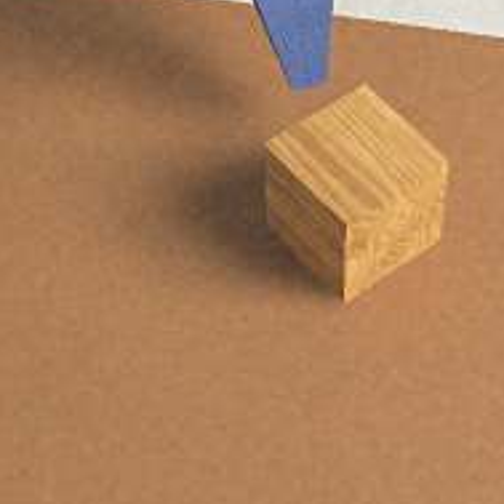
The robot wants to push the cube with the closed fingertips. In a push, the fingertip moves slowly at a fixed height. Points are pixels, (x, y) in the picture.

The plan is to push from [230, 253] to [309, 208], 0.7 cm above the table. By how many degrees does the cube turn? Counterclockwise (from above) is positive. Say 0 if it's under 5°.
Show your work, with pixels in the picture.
In the picture, it goes mostly right.
The center of mass is at [354, 192]. Projected to the push's height, it's at [353, 221].
The push's line passes above the center of mass.
Pushing right, above the center of mass, turns it clockwise.
Answer: -38
